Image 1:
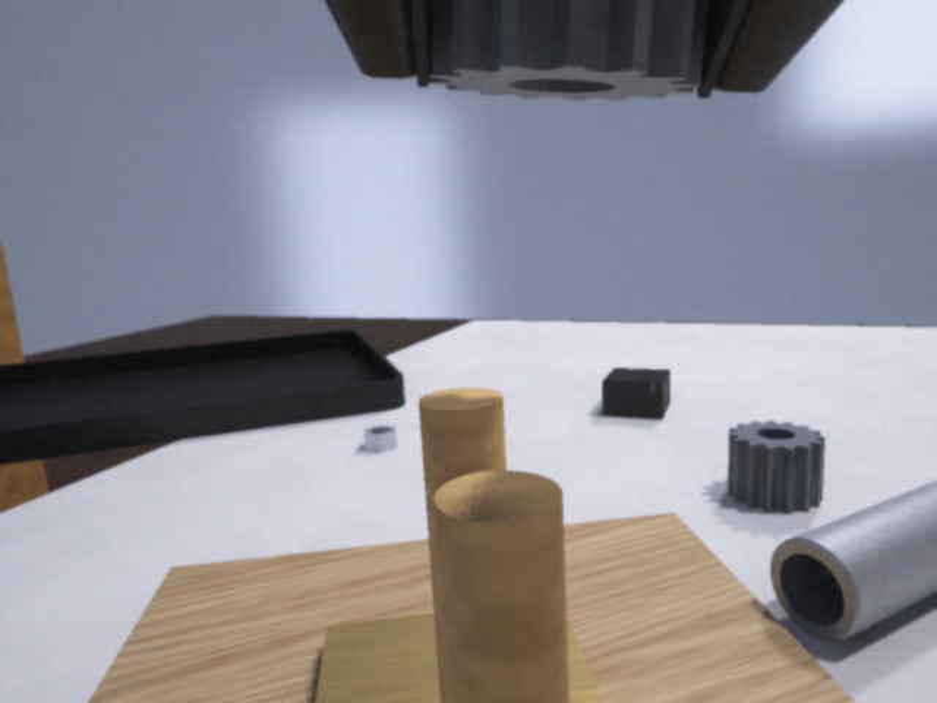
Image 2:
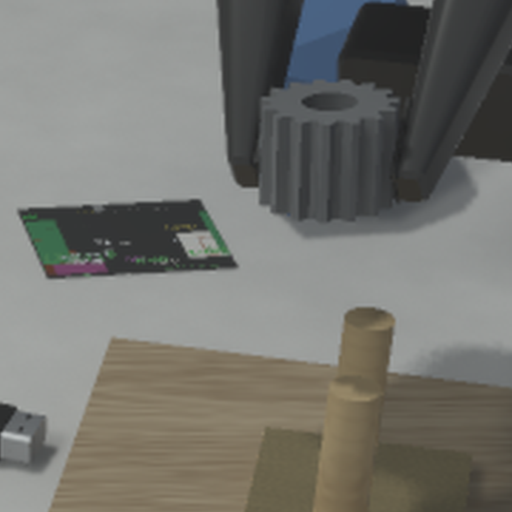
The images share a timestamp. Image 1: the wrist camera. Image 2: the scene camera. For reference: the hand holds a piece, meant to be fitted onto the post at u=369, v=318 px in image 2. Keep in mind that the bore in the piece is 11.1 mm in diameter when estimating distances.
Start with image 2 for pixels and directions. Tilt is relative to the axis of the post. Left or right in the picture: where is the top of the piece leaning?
Left

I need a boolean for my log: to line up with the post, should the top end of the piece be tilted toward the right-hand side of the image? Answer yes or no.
yes

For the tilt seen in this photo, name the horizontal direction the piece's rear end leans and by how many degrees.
Left, 4.6°

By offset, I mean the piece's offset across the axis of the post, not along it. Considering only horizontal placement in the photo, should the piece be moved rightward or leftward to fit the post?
It should be moved rightward.

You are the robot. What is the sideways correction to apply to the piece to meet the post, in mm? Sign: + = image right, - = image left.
+12.0 mm

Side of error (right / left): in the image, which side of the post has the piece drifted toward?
Left

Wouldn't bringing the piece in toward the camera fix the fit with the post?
No

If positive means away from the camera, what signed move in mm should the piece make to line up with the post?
+18.7 mm

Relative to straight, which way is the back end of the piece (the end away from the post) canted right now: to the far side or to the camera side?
Far side

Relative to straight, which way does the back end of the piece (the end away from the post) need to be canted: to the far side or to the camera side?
Camera side
